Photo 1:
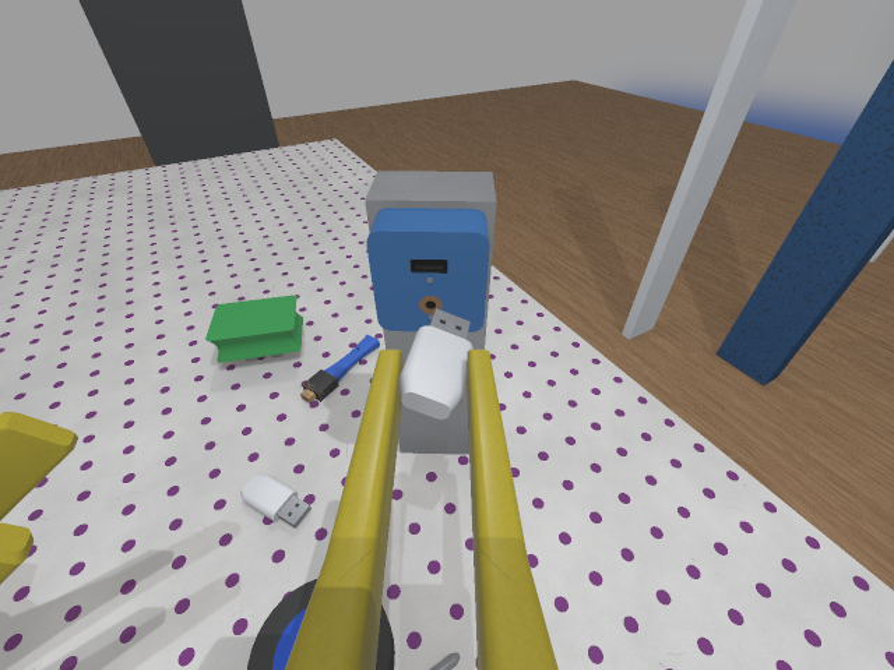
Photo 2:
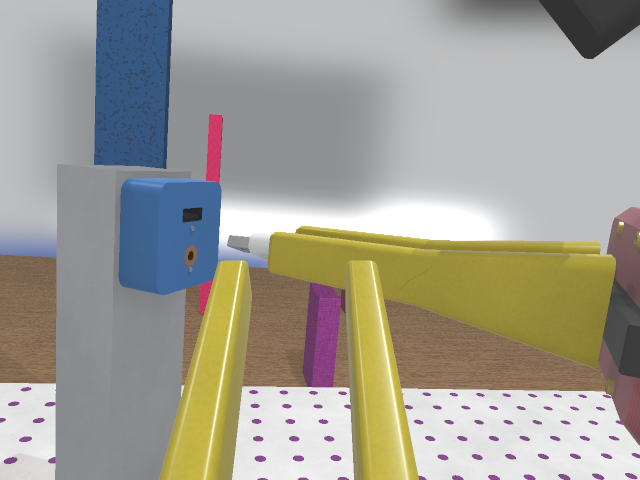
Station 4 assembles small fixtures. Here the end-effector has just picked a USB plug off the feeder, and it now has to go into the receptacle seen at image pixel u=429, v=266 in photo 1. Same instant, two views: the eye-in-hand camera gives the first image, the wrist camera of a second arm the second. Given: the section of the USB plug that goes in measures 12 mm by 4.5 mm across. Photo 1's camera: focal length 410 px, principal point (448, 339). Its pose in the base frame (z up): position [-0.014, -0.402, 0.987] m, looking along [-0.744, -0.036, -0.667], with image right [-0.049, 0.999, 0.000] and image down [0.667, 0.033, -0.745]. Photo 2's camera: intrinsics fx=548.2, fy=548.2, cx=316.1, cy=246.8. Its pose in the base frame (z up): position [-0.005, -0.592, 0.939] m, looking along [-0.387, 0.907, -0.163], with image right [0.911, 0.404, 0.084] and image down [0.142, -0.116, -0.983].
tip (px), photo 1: (451, 319)
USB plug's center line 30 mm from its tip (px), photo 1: (432, 382)
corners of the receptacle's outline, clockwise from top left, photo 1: (409, 259), (448, 259), (448, 273), (410, 272)
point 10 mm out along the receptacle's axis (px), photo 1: (427, 283)
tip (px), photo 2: (236, 243)
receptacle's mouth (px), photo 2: (192, 214)
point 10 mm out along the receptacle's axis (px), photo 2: (214, 217)
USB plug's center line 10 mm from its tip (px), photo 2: (257, 245)
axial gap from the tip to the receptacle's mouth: 16 mm
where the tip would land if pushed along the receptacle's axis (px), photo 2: (203, 238)
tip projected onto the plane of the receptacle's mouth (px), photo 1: (452, 291)

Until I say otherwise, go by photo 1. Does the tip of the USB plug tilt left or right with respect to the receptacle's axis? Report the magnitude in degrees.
right, 8.5°

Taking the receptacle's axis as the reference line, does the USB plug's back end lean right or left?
left

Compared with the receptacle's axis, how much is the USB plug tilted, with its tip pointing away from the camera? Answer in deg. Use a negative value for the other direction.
3.6

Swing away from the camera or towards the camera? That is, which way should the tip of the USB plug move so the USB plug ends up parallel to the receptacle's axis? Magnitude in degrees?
towards, 3.6°

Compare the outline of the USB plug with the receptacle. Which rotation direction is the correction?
Counterclockwise

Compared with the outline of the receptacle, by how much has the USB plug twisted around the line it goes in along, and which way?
Clockwise, 18.8°.

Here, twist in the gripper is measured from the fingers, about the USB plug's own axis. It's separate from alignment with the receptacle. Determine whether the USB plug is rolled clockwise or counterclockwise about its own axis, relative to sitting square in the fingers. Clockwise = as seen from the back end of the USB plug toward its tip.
clockwise

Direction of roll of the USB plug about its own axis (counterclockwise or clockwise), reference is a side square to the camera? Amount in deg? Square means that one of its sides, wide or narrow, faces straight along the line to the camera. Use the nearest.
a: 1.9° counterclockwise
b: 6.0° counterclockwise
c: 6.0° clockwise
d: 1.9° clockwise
c

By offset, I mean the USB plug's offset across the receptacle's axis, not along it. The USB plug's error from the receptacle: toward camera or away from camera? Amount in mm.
Away from camera, 10 mm.

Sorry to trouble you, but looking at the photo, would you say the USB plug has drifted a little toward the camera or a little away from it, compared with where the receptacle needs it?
away

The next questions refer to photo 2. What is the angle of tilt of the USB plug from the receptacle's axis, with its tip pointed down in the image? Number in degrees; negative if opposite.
2.7

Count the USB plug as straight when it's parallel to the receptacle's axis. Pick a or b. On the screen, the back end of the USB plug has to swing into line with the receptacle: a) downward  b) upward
a

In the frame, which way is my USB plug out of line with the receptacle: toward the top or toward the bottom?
bottom

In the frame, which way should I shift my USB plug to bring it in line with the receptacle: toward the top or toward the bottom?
top

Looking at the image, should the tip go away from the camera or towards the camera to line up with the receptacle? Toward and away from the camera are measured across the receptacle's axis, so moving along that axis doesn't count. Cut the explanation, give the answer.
towards

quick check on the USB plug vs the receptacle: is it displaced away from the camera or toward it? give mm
away from the camera, 10 mm
